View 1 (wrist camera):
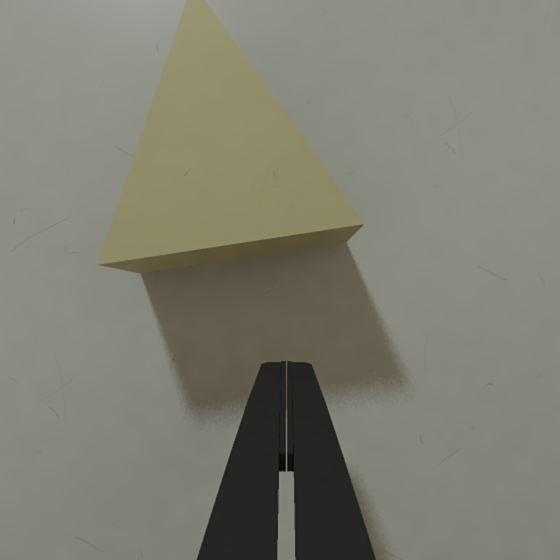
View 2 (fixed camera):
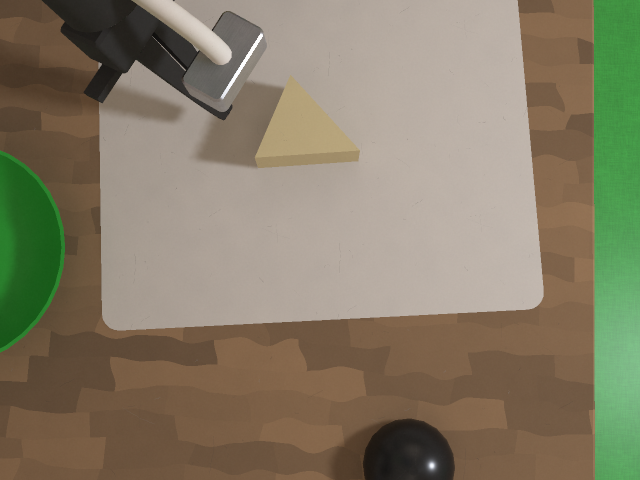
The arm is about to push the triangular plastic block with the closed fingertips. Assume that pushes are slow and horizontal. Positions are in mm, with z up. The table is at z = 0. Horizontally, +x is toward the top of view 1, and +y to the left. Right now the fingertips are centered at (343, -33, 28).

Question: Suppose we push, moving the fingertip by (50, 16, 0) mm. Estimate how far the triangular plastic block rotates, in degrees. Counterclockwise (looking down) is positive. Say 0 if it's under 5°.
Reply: 0

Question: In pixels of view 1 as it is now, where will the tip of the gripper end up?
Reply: (232, 196)

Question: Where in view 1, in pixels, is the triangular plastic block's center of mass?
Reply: (226, 174)

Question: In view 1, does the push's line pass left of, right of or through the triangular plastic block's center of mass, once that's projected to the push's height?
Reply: Through it

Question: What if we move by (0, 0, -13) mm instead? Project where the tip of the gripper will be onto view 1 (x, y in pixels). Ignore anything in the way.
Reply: (286, 362)

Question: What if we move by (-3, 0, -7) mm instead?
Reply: (286, 376)

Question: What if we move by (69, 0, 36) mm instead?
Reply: (286, 68)

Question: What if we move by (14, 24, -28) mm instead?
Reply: (218, 317)
